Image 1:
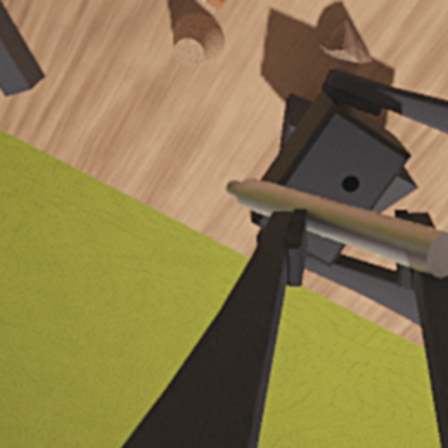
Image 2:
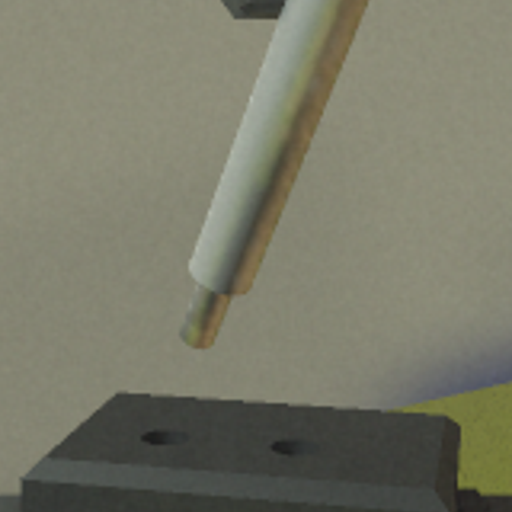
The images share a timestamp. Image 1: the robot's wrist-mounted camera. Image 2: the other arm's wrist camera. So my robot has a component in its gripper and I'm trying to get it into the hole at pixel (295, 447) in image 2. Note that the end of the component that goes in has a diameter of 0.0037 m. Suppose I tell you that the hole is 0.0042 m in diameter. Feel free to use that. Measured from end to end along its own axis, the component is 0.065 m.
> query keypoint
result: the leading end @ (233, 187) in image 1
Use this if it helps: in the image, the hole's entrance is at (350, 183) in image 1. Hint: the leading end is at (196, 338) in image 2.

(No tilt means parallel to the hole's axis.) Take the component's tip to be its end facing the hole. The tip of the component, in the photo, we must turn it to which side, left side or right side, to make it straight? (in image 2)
right

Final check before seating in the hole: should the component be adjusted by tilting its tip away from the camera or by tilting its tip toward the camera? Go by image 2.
It should be adjusted by tilting its tip 22° toward the camera.

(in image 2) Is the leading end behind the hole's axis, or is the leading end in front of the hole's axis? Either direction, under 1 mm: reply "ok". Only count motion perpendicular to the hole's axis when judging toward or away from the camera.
behind

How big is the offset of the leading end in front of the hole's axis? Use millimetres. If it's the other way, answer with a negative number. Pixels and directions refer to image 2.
-24.8

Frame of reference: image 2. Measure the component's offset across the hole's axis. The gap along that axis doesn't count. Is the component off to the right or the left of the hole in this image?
The left

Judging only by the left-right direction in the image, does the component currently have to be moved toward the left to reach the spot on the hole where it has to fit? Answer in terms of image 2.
No
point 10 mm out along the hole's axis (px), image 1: (357, 199)
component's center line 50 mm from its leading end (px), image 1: (375, 232)
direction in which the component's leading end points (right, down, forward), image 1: [-0.60, -0.13, 0.79]
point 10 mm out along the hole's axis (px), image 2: (298, 327)
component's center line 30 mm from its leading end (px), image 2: (302, 65)
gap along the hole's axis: 3.2 mm
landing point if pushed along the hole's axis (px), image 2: (196, 369)
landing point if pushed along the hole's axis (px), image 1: (233, 182)

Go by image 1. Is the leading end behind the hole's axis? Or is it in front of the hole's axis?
in front

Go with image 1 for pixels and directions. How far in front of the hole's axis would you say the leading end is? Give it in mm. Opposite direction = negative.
6.3
